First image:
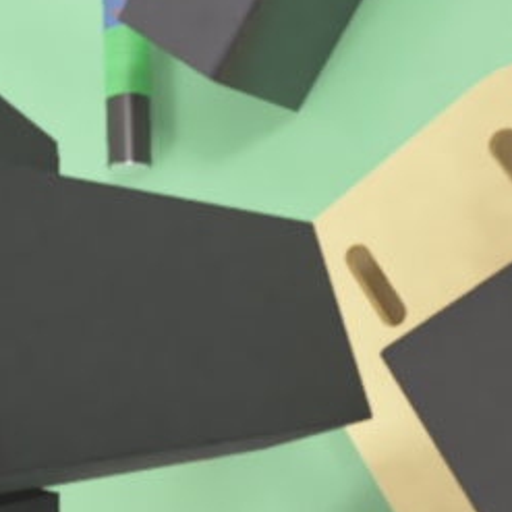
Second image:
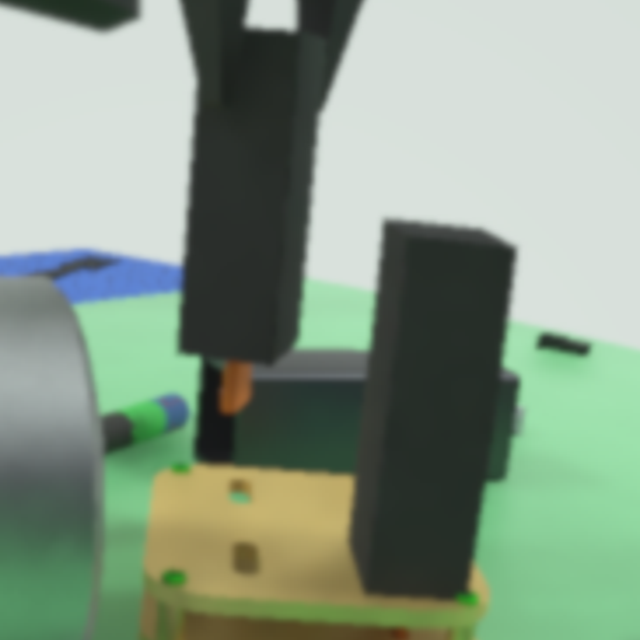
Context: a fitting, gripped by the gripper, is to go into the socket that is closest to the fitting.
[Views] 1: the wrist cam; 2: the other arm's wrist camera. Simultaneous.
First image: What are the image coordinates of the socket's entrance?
[374, 284]
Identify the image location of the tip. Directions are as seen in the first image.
[326, 338]
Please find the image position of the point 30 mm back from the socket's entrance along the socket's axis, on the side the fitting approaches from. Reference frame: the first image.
[278, 275]
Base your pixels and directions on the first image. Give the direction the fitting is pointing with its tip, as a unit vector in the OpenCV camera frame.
[0.70, 0.00, 0.71]
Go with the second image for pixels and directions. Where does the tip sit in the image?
[235, 404]
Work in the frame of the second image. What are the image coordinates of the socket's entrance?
[240, 491]
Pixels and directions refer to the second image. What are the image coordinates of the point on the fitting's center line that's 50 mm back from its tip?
[256, 147]
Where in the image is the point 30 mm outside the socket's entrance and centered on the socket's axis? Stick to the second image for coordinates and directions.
[252, 348]
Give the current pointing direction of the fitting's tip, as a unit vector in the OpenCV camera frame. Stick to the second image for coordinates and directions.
[-0.07, 0.93, 0.36]
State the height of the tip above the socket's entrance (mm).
20.5 mm
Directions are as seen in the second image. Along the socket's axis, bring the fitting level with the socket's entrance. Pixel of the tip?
[227, 503]
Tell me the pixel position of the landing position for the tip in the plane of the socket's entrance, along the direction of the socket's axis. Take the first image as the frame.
[388, 337]
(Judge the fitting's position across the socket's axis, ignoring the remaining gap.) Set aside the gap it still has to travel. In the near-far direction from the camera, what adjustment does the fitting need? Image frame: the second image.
Move it farther from the camera.
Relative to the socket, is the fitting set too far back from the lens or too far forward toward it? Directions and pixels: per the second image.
Too far forward toward the lens, 9.0 mm.
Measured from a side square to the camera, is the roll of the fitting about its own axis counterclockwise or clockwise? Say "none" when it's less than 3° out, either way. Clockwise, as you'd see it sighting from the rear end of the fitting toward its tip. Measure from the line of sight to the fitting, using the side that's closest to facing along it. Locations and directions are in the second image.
clockwise
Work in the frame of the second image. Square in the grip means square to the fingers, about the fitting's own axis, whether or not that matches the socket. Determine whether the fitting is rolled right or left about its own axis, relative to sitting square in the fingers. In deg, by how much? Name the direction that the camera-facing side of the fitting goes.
right, 18.5°
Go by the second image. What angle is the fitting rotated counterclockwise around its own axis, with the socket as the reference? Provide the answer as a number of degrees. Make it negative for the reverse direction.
-14.6
